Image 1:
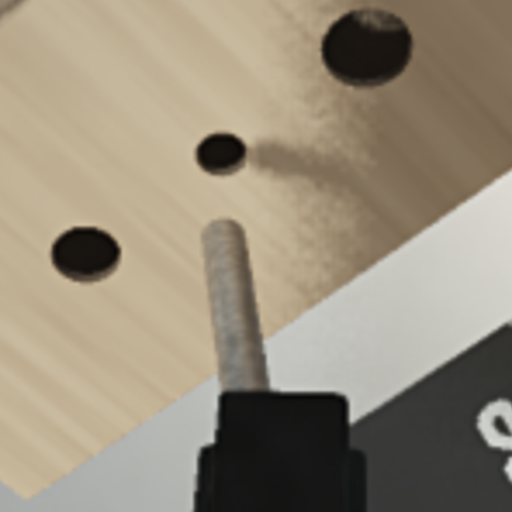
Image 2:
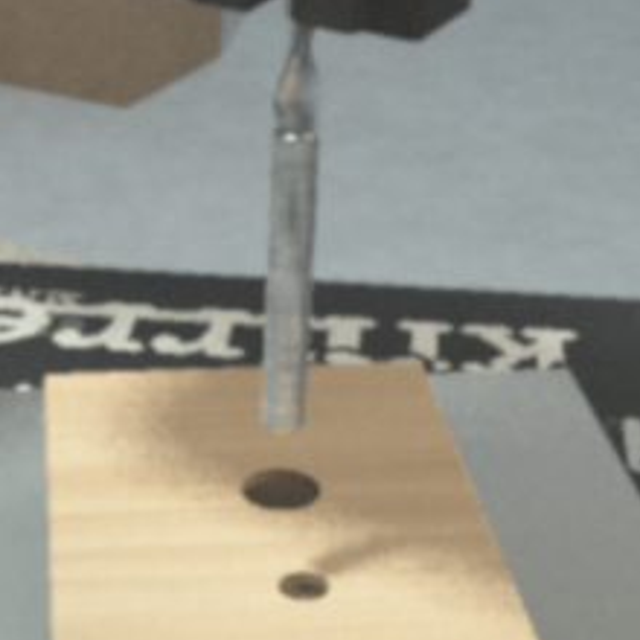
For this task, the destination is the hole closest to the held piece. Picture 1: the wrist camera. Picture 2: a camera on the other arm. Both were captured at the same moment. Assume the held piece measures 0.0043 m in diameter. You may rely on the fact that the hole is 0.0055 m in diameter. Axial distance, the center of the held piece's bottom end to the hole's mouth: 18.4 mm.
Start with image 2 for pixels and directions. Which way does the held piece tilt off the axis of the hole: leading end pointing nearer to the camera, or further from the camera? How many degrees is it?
nearer, 3°

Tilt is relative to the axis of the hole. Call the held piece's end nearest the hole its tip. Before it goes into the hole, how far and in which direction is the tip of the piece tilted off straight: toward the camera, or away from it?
3° toward the camera

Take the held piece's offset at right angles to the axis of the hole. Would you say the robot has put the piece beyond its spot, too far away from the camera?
Yes
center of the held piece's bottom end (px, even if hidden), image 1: (223, 234)
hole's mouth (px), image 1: (221, 155)
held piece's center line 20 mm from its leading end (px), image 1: (241, 365)
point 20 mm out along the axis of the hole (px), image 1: (228, 270)
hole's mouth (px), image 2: (303, 585)
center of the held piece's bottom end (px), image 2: (283, 425)
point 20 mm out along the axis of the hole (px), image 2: (312, 418)
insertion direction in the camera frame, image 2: [0.00, 0.80, 0.60]
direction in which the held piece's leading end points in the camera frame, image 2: [-0.01, 0.83, 0.55]
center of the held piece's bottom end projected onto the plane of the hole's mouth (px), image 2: (276, 577)
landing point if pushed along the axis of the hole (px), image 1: (217, 130)

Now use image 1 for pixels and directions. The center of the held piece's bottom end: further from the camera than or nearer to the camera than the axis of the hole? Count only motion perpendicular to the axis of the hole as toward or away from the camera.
nearer
